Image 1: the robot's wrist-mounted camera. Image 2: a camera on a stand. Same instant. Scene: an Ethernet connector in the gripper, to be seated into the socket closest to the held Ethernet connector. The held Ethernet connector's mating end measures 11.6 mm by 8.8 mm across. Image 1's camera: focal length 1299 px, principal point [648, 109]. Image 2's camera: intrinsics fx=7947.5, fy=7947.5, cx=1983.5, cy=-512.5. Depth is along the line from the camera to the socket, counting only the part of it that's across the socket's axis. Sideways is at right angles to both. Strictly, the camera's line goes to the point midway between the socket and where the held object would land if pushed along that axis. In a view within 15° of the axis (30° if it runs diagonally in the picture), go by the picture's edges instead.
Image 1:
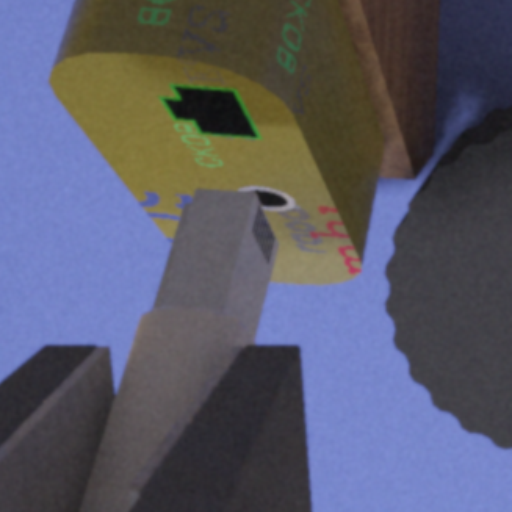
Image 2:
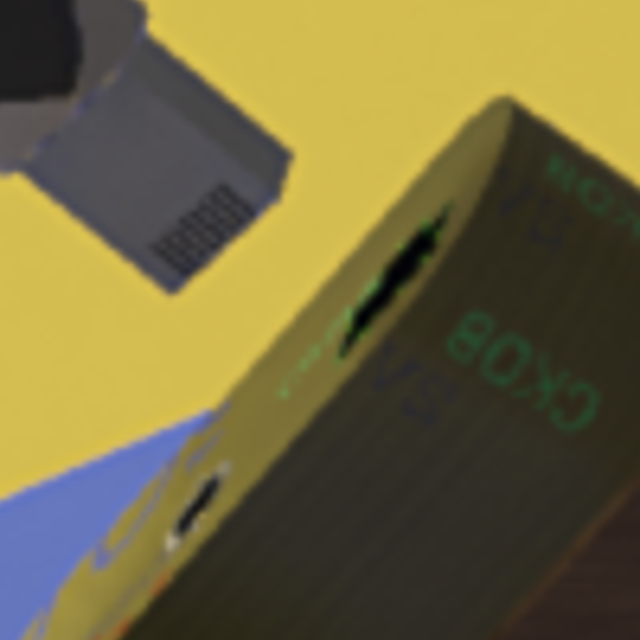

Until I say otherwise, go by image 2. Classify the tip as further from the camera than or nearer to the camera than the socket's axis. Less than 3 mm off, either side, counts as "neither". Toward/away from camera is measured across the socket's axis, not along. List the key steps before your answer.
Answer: Image 2: tip at [234, 226], socket at [393, 283]
Image 1: tip at [239, 215], socket at [217, 112]
Let g be the gap along the axis, d the offset away from image 2's camera, and s the offset downward in image 2
s ≈ 2.9 mm
In image 2 it looks 11.6 mm out along the axis: 0.98 g + 0.18 d = 11.6
In image 1 it looks 5.1 mm across the axis (right is positive): -0.62 d + 0.78 s = 5.1
Solving: g = 12.7 mm, d = -4.6 mm
So: nearer
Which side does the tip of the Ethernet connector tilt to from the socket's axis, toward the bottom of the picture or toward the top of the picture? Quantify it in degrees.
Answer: down, 5°
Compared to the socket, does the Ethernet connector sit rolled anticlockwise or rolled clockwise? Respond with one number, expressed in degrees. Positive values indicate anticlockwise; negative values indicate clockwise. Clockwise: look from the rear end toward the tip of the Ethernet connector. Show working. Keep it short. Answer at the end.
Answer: Across its tip, its midline runs from [180, 276] to [289, 177]
Matched to the socket, that would run from [180, 275] to [288, 178]
So it's rolled about 2° anticlockwise
So: 2
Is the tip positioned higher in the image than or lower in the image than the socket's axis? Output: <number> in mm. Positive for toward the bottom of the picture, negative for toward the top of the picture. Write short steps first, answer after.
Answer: Tip at [234, 226], socket at [393, 283]
Gap along the axis ≈ 12.6 mm
Pushed straight in, it lands at [379, 324]
Its miss has a component of 41.5 px toward the bottom of the picture
Scale that way ≈ 14.07 px/mm
Offset = 41.5 / 14.07 = 2.9 mm
So: 2.9
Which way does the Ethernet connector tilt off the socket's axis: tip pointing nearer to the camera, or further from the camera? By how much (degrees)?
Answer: further, 4°
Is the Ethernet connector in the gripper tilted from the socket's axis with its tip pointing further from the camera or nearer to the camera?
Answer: further
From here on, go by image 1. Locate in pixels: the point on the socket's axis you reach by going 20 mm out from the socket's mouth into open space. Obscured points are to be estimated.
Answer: [175, 272]
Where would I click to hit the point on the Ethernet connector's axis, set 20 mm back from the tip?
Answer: [193, 382]
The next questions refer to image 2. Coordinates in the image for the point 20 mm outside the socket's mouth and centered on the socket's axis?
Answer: [166, 130]
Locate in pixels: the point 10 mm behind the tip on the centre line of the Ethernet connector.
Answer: [128, 139]
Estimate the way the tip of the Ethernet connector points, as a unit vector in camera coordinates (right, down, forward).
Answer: [0.68, 0.65, 0.32]
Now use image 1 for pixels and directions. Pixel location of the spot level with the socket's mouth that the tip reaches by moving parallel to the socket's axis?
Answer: [263, 116]
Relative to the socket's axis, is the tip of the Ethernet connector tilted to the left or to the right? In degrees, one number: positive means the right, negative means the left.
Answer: 2
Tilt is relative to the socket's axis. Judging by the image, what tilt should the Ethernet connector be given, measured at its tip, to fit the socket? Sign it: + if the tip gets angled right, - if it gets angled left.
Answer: -2°
